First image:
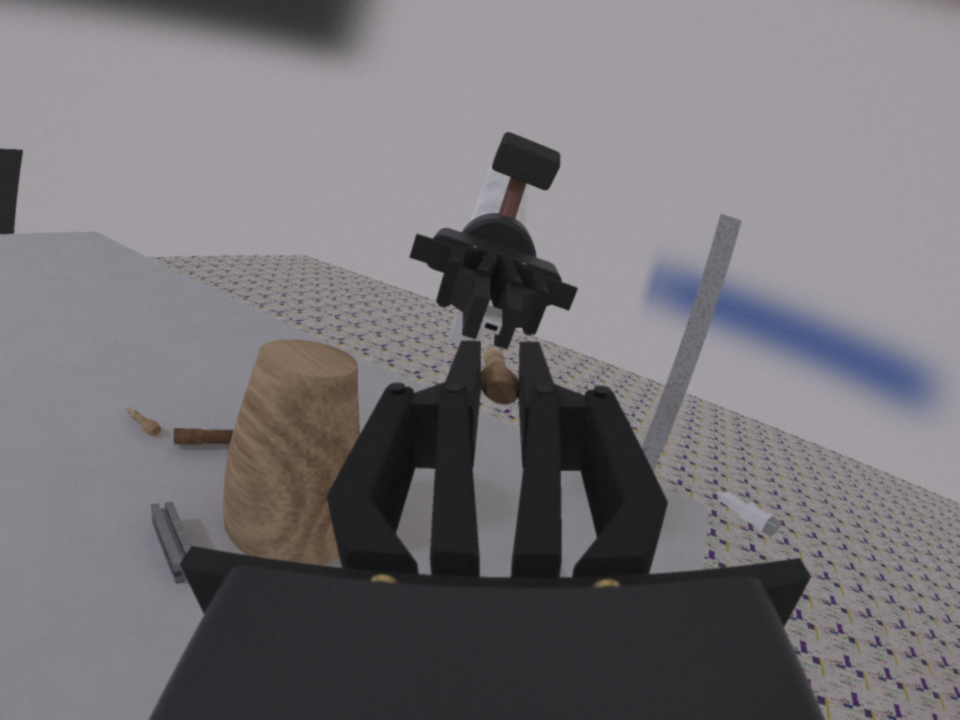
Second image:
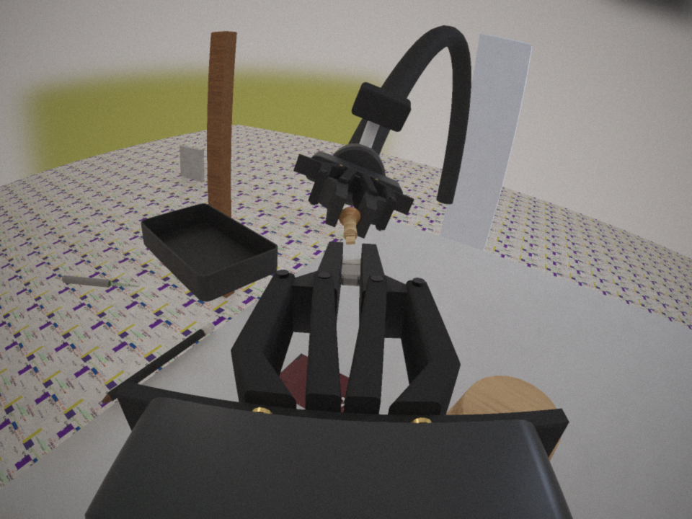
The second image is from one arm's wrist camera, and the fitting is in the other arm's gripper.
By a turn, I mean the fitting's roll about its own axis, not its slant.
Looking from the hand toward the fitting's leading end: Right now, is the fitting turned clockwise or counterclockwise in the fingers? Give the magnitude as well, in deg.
26° clockwise
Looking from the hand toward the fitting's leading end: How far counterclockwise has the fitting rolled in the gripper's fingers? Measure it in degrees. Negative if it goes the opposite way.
-26
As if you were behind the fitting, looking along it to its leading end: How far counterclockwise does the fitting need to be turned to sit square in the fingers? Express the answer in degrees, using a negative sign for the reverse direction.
26
